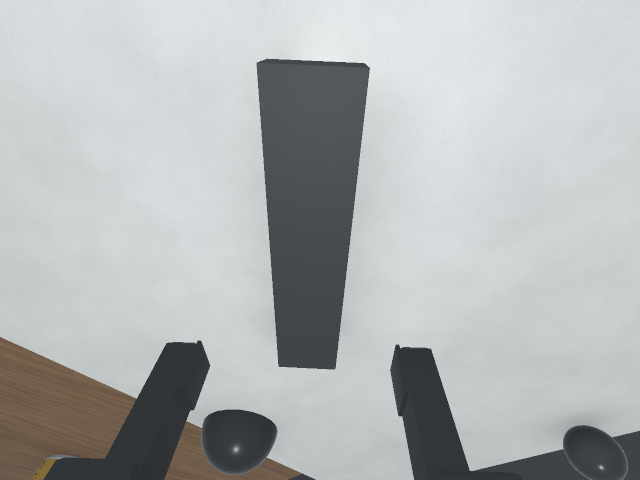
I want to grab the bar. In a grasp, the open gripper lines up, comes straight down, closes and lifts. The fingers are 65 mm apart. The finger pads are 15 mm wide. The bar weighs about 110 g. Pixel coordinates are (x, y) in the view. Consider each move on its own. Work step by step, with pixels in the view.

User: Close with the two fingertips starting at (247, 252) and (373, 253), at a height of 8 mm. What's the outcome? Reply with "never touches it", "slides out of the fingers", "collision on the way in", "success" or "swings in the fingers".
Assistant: Way in: clear.
The fingers overlap it by 11 mm from their tips.
Width at the pads: 37 mm
Once gripped, the pads press on it head-on.
Weight: about 110 g
Center of mass: (310, 254), 1 mm horizontally from the middle of where it's gripped
The pads can hold that.
Answer: success

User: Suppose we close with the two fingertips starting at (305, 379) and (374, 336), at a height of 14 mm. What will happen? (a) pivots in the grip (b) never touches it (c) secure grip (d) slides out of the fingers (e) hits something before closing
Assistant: Way in: clear.
The fingers overlap it by 5 mm from their tips.
They meet a corner or a slope.
That's too steep for friction to hold.
Answer: d

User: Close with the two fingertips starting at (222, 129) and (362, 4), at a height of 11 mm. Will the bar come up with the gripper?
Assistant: Way in: clear.
The fingers overlap it by 9 mm from their tips.
They meet a corner or a slope.
That's too steep for friction to hold.
Answer: No

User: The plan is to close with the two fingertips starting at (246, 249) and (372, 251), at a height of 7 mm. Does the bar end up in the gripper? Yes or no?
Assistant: Way in: clear.
The fingers overlap it by 12 mm from their tips.
Width at the pads: 37 mm
Once gripped, the pads press on it head-on.
Weight: about 110 g
Center of mass: (310, 254), 1 mm horizontally from the middle of where it's gripped
The pads can hold that.
Answer: Yes

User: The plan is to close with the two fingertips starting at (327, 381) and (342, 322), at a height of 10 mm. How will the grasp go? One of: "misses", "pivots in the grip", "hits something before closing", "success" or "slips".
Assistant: Way in: a finger hits the bar at (331, 333).
Answer: hits something before closing

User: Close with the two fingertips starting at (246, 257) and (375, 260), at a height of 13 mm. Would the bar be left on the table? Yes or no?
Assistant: Way in: clear.
The fingers overlap it by 6 mm from their tips.
Width at the pads: 36 mm
Once gripped, the pads press on it head-on.
Weight: about 110 g
Center of mass: (310, 254), 0 mm horizontally from the middle of where it's gripped
The pads can hold that.
Answer: No

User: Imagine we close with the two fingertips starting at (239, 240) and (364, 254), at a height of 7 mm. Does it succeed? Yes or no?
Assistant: Way in: clear.
The fingers overlap it by 13 mm from their tips.
Width at the pads: 37 mm
Once gripped, the pads press on it head-on.
Weight: about 110 g
Center of mass: (310, 254), 2 mm horizontally from the middle of where it's gripped
The pads can hold that.
Answer: Yes

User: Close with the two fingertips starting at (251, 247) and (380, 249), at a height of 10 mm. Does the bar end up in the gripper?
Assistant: Way in: clear.
The fingers overlap it by 10 mm from their tips.
Width at the pads: 37 mm
Once gripped, the pads press on it head-on.
Weight: about 110 g
Center of mass: (310, 254), 4 mm horizontally from the middle of where it's gripped
The pads can hold that.
Answer: Yes
